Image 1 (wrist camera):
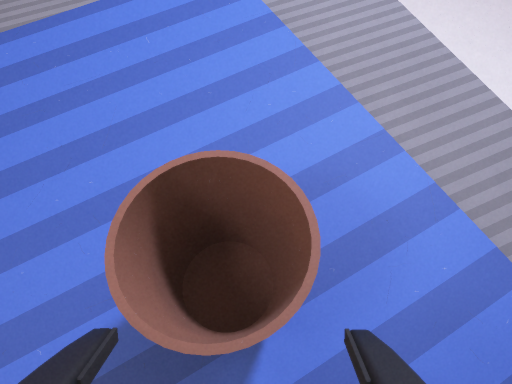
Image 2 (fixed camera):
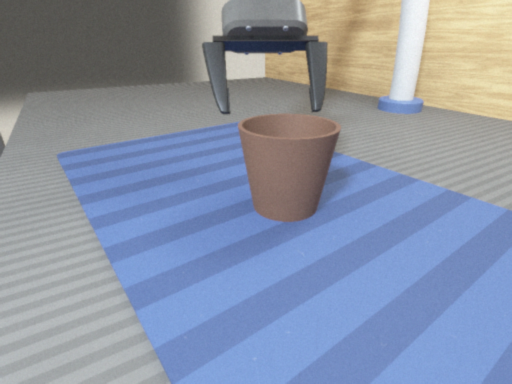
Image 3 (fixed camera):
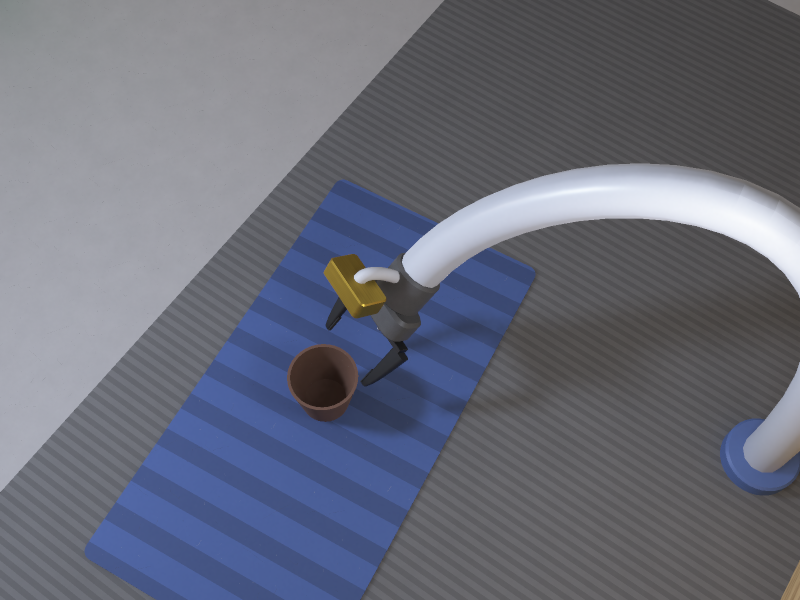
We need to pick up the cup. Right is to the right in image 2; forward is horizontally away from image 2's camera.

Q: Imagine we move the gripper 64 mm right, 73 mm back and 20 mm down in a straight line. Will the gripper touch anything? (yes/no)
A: yes
